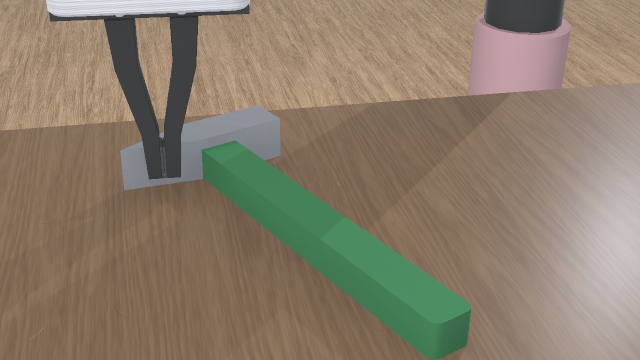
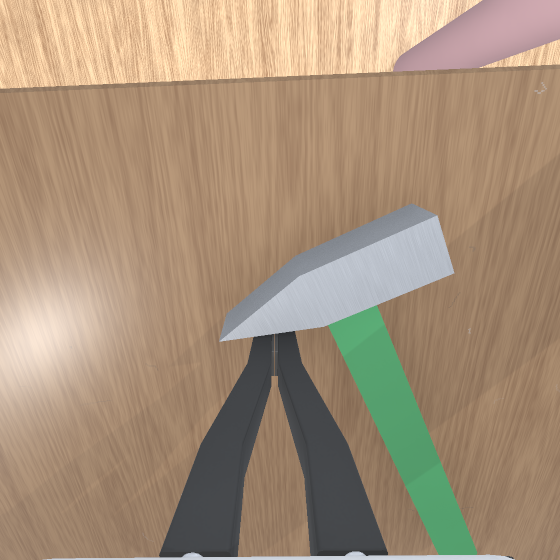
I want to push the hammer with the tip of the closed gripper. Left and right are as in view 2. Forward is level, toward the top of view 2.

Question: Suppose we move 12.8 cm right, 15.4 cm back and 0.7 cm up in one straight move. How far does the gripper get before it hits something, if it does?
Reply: About 6.7 cm

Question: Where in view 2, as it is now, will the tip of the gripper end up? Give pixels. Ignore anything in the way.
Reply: (463, 534)

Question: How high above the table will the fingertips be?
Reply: 2.1 cm
